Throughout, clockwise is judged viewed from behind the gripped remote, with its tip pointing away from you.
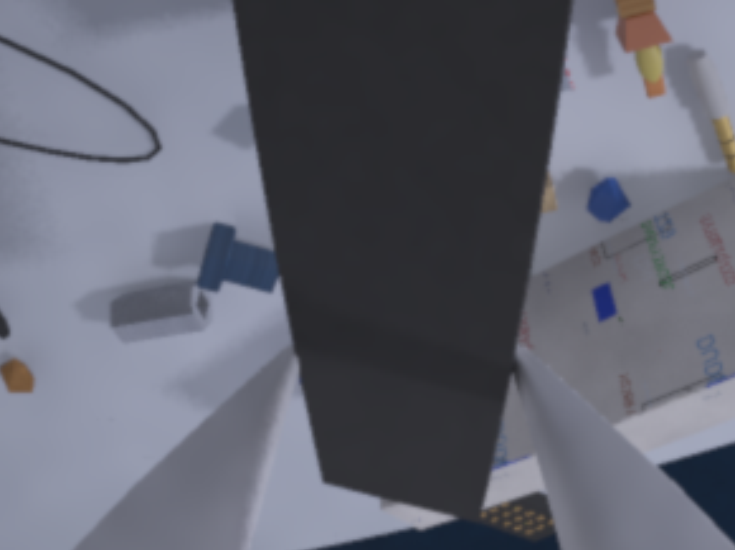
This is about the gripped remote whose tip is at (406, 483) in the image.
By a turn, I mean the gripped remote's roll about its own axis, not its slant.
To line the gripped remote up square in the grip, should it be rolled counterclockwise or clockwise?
Counterclockwise

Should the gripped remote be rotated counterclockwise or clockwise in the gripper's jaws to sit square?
Counterclockwise
